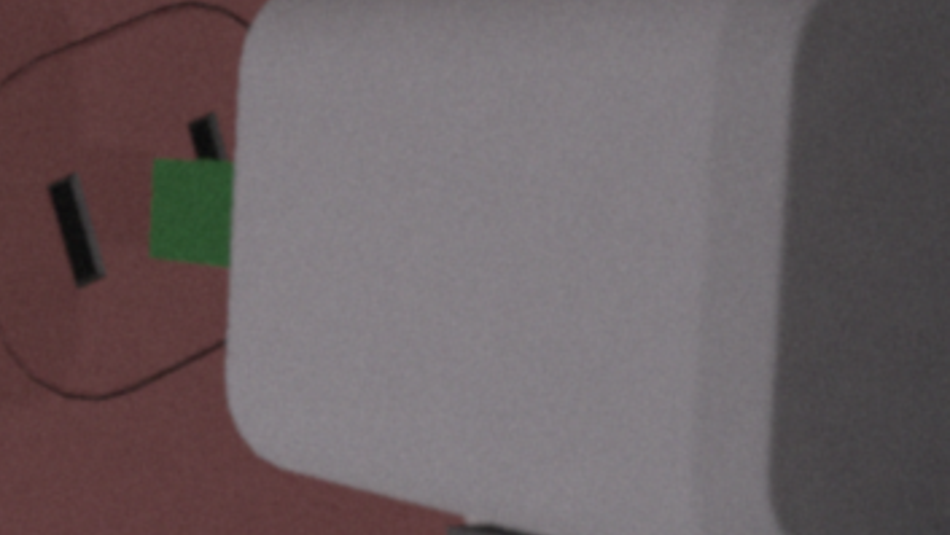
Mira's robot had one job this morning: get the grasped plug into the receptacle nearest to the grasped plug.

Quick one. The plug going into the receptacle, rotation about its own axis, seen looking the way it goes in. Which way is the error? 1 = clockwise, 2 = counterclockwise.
1
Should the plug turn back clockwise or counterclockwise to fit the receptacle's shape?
counterclockwise
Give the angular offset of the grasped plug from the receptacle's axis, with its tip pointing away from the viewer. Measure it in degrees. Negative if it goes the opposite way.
7
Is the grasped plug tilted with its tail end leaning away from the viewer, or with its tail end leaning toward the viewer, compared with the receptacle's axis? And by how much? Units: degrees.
toward, 7°
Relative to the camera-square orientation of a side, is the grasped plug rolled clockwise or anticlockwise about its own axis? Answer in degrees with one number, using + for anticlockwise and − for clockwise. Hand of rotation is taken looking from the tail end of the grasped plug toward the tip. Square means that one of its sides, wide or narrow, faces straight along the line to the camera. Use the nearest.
3
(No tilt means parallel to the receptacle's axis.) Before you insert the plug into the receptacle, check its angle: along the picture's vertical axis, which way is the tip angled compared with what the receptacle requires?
Up
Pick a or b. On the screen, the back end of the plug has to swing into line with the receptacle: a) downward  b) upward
b
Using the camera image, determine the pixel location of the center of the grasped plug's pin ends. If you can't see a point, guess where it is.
x=242, y=209
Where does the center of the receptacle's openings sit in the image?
x=147, y=199
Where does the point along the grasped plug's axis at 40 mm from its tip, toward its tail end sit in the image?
x=769, y=251
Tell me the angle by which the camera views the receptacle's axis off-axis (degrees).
41°
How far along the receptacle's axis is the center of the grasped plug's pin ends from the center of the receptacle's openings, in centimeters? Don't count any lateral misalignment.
0.9 cm
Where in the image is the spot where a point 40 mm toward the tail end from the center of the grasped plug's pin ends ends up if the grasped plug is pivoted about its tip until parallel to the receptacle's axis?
x=844, y=205
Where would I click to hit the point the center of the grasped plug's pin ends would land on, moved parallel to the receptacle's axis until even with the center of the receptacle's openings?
x=149, y=209
